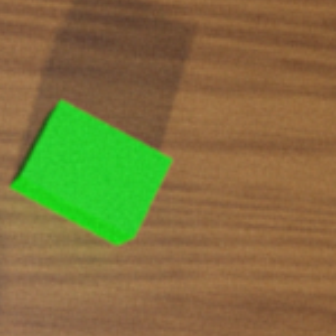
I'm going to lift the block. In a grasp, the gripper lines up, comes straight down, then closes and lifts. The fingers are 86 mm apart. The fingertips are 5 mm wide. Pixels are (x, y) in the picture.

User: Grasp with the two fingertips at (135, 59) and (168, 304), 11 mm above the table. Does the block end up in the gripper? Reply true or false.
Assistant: false
